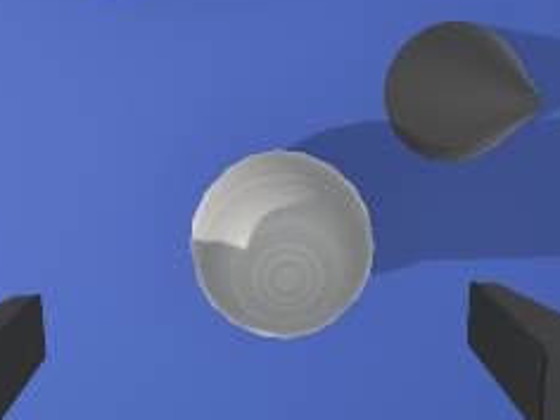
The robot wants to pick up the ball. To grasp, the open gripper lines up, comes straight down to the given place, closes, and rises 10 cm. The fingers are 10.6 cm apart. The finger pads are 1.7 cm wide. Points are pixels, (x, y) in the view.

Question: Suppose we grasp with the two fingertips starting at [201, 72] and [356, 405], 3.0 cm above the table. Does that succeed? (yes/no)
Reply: yes
